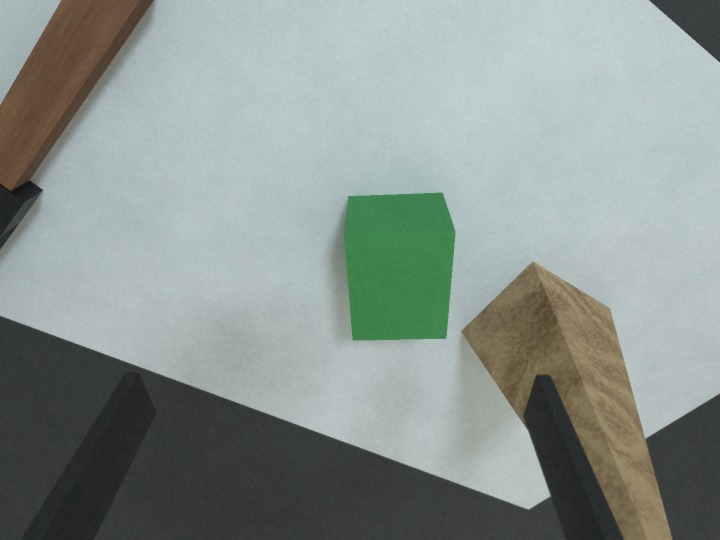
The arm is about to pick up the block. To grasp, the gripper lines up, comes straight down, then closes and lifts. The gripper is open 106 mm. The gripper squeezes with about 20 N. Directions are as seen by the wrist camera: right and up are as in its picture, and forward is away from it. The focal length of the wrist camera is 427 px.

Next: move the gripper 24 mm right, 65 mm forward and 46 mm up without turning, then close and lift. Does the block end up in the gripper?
Yes

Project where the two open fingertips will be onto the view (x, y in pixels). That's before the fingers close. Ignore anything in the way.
(277, 242) and (522, 242)

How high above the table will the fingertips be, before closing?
20 mm
